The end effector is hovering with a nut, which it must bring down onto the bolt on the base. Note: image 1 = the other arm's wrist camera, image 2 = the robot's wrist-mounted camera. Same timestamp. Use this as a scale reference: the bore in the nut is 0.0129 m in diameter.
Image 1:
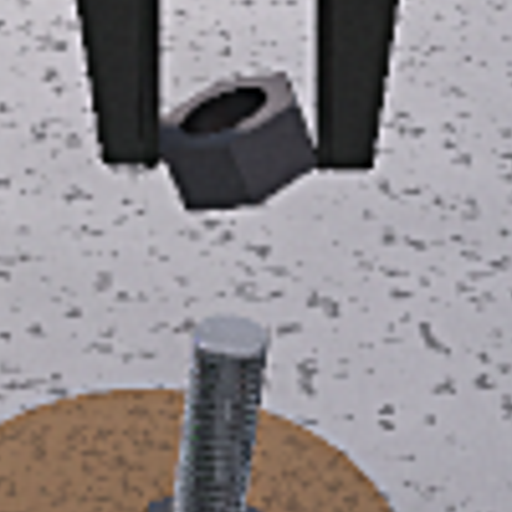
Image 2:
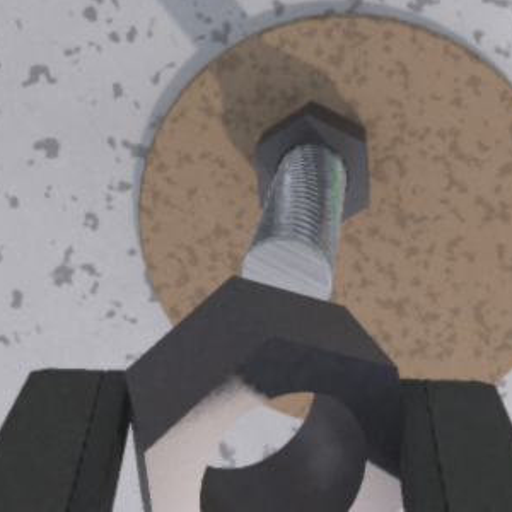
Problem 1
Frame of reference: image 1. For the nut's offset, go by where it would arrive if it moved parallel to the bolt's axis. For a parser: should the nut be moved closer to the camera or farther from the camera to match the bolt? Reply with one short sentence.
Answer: It should be moved farther from the camera.
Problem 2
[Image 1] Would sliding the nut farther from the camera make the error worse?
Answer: No
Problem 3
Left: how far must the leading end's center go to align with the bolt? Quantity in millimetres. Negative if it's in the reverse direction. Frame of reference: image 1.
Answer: 0
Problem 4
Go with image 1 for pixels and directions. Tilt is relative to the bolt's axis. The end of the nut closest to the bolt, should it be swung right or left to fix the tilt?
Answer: It should be swung left.
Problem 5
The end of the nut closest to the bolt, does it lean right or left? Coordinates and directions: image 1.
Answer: It leans right.
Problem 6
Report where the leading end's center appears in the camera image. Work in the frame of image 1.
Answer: [250, 172]
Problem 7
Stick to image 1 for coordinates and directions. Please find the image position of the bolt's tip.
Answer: [231, 333]
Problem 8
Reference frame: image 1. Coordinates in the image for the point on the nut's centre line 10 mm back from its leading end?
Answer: [224, 112]
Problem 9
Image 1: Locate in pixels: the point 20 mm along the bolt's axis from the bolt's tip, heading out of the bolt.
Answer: [246, 218]
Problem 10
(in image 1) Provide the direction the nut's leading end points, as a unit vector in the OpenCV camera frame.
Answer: [0.40, 0.72, 0.56]
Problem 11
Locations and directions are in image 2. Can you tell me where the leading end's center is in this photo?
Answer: [245, 395]
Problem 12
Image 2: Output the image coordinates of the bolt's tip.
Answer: [284, 281]
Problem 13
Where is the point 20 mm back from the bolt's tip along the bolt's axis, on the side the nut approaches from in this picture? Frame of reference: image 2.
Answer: [259, 380]
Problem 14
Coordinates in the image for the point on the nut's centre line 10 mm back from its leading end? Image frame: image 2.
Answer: [285, 476]
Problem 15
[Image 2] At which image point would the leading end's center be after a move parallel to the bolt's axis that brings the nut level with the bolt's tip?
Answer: [287, 242]
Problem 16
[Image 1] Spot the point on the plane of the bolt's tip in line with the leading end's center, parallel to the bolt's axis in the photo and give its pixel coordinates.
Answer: [227, 352]
